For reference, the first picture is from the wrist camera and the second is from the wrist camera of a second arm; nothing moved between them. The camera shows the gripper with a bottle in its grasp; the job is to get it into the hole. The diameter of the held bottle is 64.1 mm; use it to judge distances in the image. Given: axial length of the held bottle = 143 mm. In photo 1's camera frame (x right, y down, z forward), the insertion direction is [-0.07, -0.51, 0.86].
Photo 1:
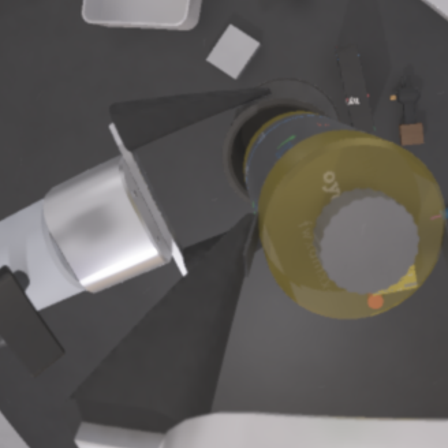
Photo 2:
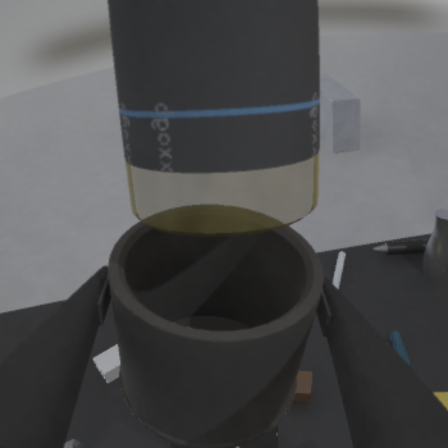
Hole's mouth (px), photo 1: [283, 158]
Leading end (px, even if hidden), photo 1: [299, 166]
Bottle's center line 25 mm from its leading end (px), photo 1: [306, 174]
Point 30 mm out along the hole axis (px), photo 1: [281, 176]
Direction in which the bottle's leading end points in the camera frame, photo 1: [-0.23, -0.35, 0.91]
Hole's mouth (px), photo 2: [216, 259]
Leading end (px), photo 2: [224, 202]
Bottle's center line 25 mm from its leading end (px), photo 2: [220, 131]
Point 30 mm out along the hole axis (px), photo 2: [222, 184]
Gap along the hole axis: 17.8 mm
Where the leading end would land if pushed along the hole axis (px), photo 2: [221, 244]
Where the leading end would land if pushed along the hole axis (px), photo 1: [299, 156]
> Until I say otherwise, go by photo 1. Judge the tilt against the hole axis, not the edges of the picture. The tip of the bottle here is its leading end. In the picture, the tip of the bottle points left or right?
left
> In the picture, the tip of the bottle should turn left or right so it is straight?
right
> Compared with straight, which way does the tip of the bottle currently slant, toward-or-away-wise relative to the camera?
Away from the camera
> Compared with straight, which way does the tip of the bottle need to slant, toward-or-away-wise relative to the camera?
Toward the camera
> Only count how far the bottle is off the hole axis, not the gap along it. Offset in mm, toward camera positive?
2.0 mm
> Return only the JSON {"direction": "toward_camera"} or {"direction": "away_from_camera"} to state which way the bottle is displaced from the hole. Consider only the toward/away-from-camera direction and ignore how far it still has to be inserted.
{"direction": "toward_camera"}
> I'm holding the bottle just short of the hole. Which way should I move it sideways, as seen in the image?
Left.
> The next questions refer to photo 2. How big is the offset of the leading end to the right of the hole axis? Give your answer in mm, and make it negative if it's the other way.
1.3
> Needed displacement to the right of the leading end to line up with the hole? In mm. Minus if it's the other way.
-1.3
